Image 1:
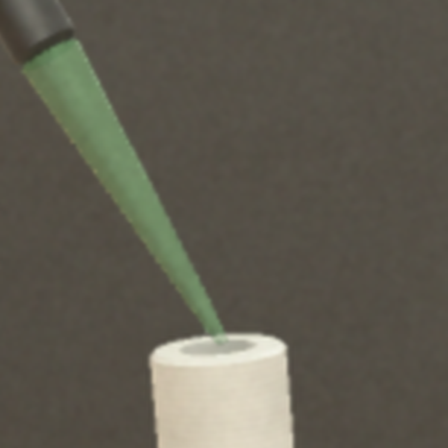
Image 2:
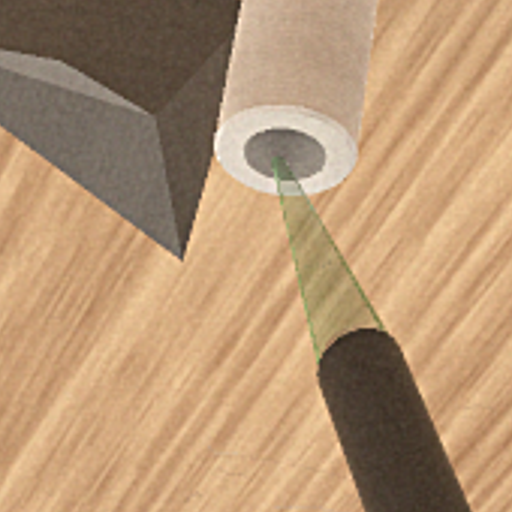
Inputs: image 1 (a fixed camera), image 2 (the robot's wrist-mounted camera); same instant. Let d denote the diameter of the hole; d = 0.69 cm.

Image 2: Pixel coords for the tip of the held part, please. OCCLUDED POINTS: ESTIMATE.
(278, 161)
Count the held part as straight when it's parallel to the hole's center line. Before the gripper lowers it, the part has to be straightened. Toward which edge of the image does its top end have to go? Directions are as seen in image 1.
Right
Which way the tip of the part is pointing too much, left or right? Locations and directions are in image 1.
It points too much to the right.
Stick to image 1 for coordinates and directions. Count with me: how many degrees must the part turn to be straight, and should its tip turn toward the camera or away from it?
15 degrees, away from the camera.
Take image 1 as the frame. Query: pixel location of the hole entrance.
(217, 347)
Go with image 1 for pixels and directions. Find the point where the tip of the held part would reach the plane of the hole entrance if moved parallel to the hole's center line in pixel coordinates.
(223, 347)
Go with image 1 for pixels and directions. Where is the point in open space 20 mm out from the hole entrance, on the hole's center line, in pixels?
(198, 119)
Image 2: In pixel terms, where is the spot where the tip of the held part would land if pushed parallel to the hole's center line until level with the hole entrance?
(278, 157)
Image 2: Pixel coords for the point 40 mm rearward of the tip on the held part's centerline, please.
(393, 450)
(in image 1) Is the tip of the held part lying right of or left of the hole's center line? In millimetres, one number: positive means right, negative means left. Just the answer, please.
0.5
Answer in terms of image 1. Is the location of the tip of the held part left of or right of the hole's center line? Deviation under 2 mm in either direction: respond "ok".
ok
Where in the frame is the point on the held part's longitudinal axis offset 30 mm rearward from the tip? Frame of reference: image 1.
(45, 47)
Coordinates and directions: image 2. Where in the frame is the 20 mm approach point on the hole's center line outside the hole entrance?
(249, 367)
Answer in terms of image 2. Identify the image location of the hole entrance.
(284, 154)
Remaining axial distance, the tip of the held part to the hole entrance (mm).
0.4 mm
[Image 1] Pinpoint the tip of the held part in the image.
(223, 343)
